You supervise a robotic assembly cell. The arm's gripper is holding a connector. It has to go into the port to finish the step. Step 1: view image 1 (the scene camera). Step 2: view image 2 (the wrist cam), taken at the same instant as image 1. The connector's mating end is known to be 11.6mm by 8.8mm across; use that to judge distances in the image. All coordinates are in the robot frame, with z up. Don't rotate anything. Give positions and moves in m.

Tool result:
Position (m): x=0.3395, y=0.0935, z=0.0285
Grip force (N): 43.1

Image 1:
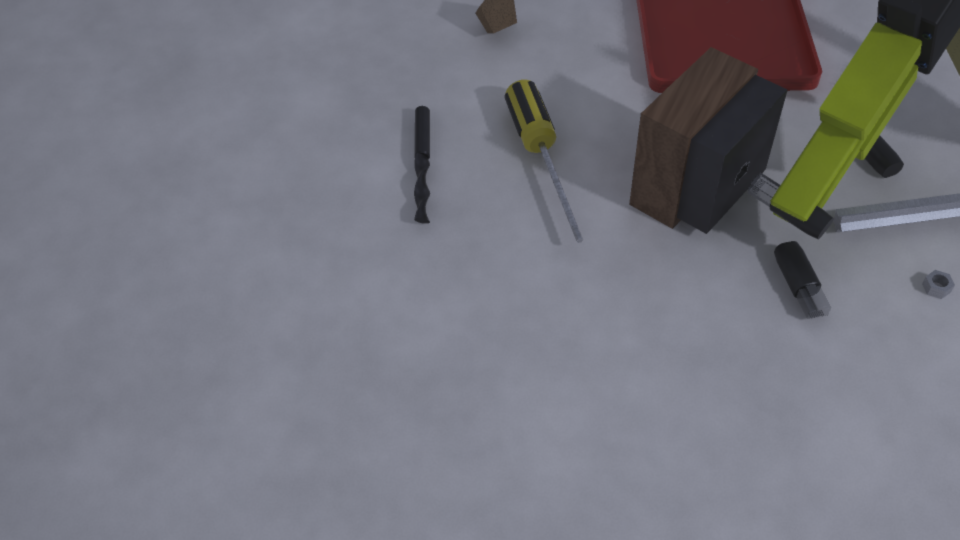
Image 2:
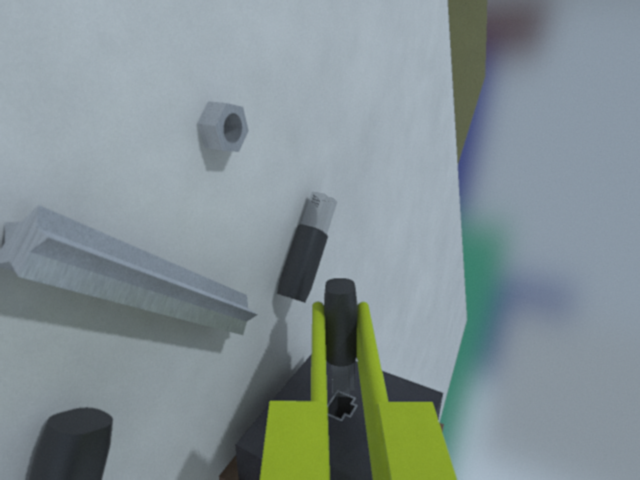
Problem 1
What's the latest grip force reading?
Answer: 43.1 N
